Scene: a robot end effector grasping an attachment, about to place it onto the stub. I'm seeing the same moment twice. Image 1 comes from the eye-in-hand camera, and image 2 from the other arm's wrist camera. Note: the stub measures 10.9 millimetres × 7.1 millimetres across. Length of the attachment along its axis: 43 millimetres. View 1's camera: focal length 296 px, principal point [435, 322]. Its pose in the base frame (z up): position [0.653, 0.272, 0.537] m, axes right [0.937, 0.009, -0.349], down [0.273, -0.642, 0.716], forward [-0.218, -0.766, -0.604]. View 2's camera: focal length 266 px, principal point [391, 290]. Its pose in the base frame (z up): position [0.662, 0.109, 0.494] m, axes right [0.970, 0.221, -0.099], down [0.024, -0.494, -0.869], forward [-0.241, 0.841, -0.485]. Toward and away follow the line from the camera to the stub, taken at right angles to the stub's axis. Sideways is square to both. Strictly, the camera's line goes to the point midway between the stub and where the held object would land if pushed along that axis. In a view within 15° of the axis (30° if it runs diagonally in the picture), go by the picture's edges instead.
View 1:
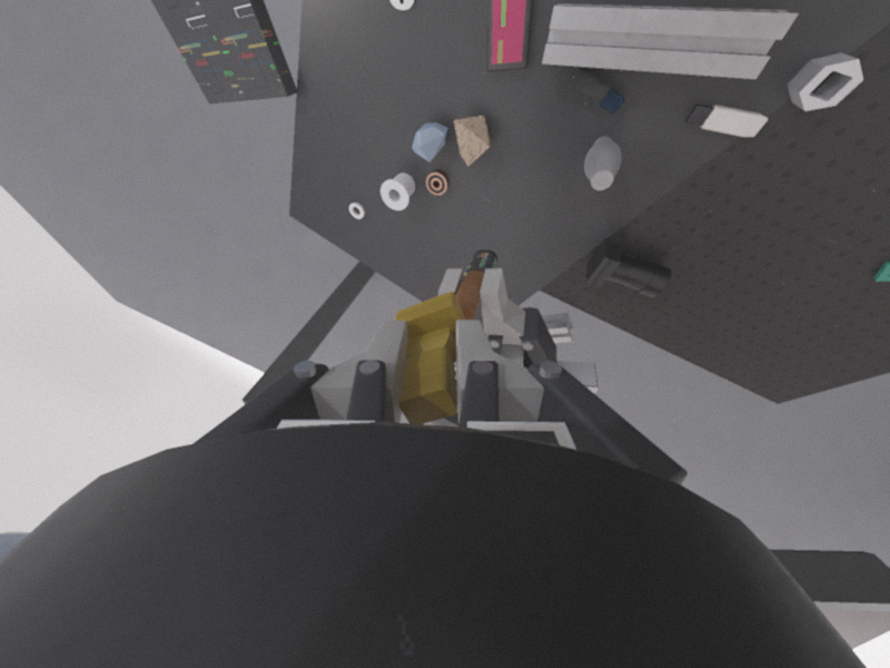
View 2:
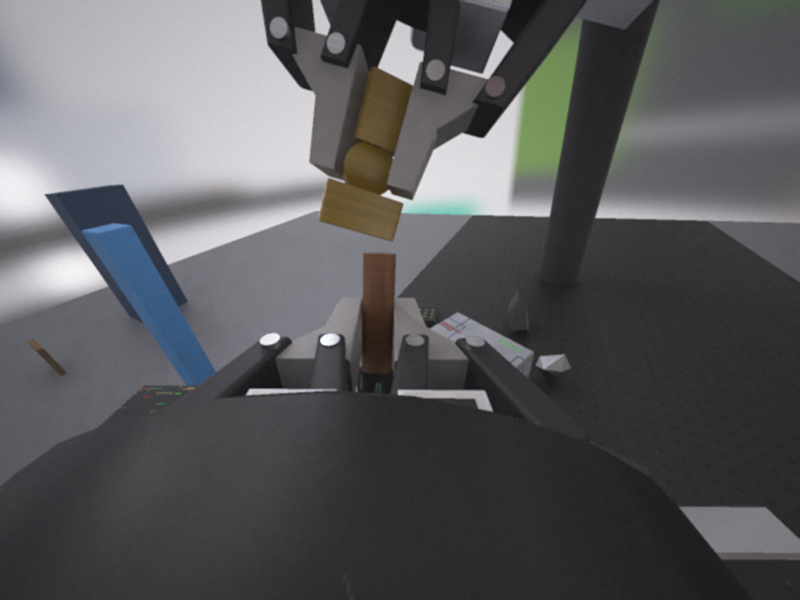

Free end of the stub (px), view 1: [460, 316]
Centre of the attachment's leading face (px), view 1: [433, 322]
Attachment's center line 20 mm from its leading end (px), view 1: [431, 353]
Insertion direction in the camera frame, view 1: [0.27, -0.49, 0.83]
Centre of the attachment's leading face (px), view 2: [353, 229]
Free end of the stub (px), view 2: [379, 253]
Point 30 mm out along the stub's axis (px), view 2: [381, 153]
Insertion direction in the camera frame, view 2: [-0.03, 0.98, 0.20]
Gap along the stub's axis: 7.1 mm
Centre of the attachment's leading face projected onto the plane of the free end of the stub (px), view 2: [353, 252]
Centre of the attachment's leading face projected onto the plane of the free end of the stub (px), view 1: [438, 313]
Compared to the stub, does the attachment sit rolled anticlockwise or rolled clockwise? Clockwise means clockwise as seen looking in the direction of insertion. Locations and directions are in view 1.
Anticlockwise
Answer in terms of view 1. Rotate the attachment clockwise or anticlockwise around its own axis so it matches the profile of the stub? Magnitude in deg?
21 deg clockwise
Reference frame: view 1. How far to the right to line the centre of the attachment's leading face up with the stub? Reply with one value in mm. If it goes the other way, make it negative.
7.9
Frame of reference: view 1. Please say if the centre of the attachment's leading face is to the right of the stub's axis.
No
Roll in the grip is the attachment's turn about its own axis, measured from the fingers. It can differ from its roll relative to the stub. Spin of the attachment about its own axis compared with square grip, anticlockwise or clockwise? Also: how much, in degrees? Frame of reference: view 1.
21 deg anticlockwise
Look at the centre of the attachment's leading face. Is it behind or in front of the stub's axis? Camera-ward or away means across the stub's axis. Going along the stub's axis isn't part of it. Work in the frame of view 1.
Behind
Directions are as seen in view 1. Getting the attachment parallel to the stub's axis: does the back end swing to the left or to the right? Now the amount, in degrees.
13 deg left
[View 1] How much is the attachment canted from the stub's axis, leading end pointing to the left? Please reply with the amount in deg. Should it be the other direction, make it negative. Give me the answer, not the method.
13
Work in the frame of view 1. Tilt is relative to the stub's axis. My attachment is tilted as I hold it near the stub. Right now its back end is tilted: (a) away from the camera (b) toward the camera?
b
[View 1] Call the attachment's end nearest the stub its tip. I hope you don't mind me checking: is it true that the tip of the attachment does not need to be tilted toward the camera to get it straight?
No
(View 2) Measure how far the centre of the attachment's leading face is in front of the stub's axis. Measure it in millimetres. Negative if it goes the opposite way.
-1.7
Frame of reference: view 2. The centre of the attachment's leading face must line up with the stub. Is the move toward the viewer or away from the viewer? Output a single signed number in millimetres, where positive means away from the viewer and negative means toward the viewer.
-1.7
